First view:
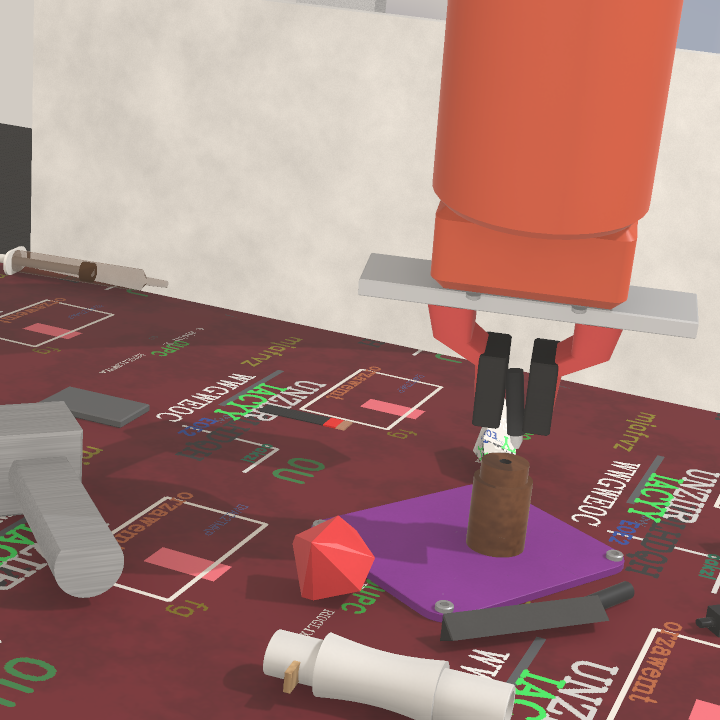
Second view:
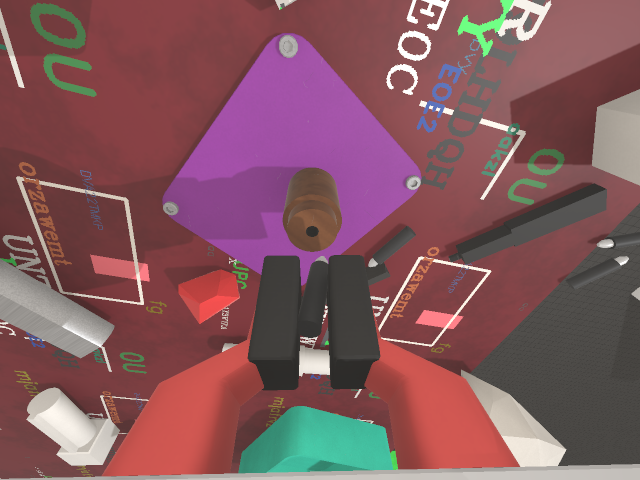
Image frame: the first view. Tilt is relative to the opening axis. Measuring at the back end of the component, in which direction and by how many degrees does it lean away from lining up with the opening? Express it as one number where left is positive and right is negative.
+8°
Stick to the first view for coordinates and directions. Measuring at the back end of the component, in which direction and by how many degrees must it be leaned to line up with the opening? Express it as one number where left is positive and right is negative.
-8°
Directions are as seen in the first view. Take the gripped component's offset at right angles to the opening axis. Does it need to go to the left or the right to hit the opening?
left
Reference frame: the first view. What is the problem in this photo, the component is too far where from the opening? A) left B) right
B
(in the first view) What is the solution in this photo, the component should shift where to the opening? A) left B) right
A
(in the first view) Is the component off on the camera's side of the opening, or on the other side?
the camera's side
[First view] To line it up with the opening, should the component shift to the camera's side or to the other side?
the other side
